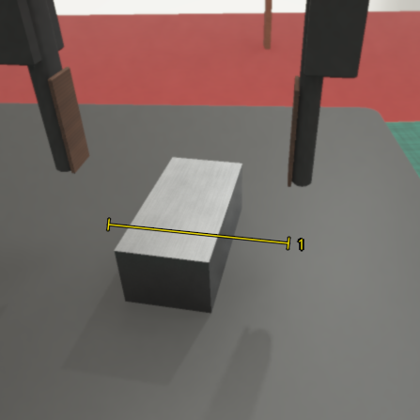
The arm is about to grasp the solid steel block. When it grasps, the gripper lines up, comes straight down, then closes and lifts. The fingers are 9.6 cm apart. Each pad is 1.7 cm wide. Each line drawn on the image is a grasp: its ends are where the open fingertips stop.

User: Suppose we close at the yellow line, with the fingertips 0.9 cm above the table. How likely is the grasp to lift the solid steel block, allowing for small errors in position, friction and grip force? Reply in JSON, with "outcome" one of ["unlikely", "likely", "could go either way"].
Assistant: {"outcome": "likely"}
